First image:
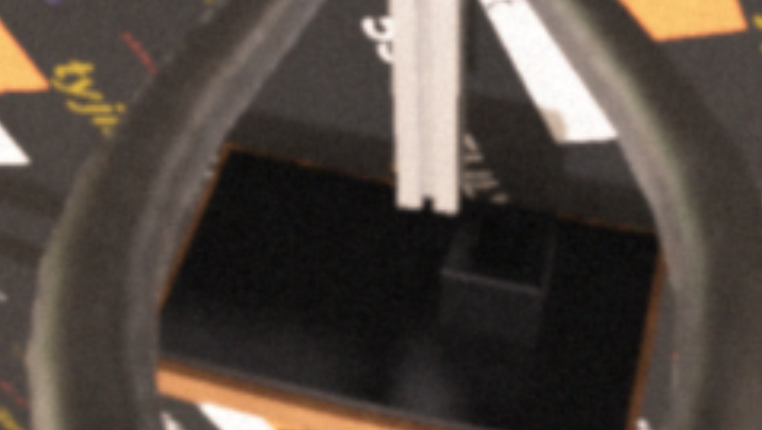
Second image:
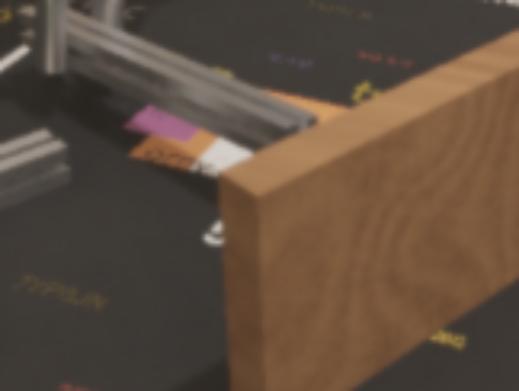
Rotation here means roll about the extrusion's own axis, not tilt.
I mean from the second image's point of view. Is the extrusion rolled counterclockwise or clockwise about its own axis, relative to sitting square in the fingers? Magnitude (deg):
Counterclockwise, 9°
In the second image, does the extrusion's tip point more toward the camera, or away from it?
Toward
